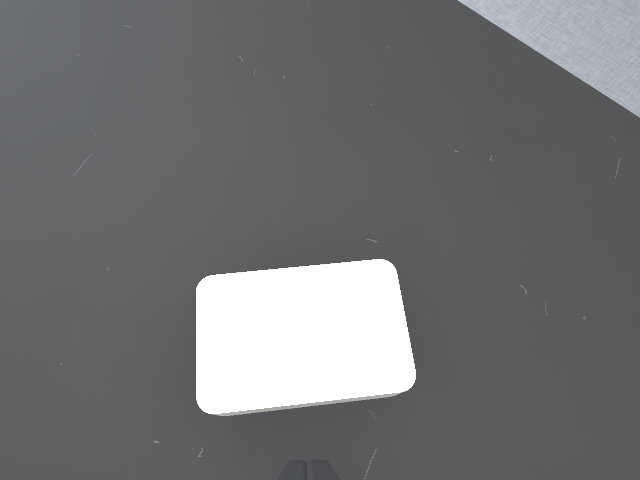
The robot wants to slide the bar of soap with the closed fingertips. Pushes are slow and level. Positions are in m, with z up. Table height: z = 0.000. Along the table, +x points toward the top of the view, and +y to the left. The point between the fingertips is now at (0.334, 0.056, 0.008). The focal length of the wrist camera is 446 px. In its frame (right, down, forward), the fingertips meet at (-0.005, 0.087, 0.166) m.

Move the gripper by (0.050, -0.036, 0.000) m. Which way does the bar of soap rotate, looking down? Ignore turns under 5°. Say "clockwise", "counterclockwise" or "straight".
counterclockwise

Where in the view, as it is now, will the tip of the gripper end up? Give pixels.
(393, 338)

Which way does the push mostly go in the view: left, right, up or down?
up

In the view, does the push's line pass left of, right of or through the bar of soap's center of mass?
Right of it

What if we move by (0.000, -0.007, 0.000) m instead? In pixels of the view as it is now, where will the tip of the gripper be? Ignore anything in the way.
(327, 473)
